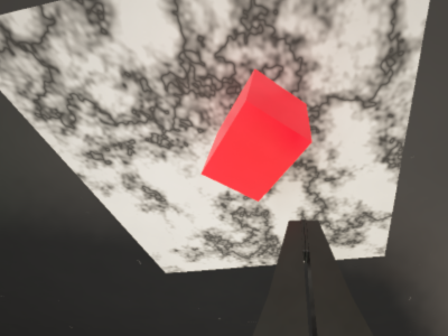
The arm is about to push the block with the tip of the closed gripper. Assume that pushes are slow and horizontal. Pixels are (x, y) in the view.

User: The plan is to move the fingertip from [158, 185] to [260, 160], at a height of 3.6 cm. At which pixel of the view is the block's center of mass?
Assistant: [256, 136]

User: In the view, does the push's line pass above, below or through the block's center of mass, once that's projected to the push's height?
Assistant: Below it

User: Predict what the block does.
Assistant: It slides, and turns counterclockwise by about 30° (seen from above).
